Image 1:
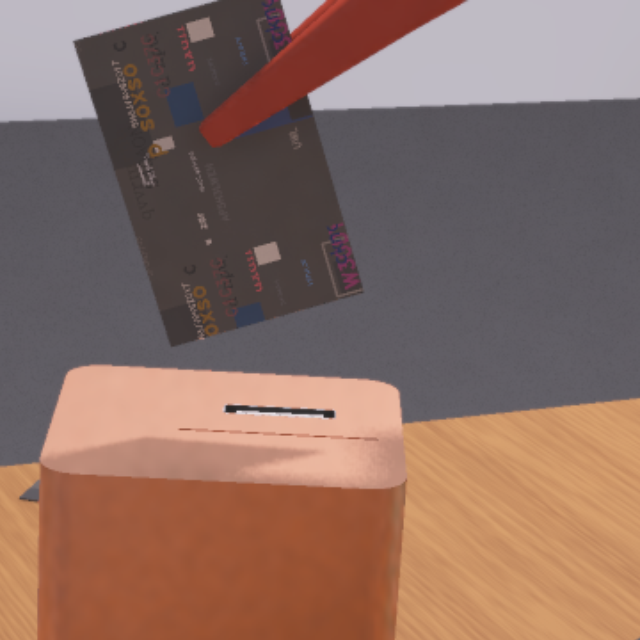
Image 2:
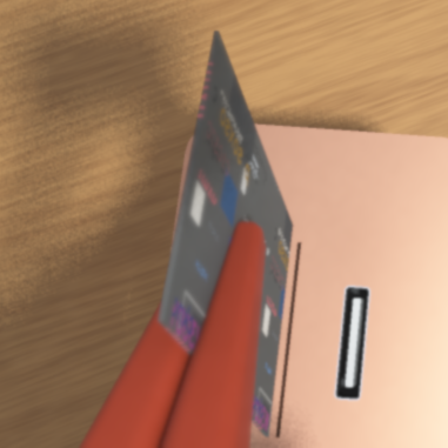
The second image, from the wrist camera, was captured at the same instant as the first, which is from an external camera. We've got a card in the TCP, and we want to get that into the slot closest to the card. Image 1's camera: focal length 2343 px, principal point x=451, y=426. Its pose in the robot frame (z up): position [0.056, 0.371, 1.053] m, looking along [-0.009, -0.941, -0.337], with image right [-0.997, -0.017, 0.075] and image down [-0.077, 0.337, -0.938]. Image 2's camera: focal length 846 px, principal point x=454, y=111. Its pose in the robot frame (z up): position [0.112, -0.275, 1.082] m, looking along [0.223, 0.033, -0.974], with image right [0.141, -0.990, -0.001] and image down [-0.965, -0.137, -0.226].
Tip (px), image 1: x=267, y=319
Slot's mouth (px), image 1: x=278, y=434
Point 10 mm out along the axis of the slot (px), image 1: x=280, y=399
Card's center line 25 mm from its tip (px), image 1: x=241, y=233
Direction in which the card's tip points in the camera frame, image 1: [0.25, 0.90, 0.36]
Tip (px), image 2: x=280, y=323
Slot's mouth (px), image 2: x=288, y=337
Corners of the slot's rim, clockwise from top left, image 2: x=296, y=245, x=301, y=246, x=280, y=433, x=275, y=433
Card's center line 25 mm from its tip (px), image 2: x=261, y=289
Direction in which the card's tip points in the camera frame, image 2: [0.00, 0.53, 0.85]
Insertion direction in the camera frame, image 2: [0.00, 0.23, 0.97]
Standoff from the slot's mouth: 31.4 mm
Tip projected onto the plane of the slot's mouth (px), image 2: x=302, y=321
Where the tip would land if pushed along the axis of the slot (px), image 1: x=262, y=429
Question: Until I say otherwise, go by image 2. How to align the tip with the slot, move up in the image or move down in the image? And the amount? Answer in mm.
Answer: 4.4 mm down
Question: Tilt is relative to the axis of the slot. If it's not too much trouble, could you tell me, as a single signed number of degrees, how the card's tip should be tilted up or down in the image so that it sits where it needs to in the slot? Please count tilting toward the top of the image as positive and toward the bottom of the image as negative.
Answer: +19°
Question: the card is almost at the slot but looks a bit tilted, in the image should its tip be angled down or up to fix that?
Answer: its tip should be angled up.
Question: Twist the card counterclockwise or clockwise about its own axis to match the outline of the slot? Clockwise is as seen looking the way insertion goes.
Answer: Clockwise
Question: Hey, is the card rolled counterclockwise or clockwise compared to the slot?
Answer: Counterclockwise
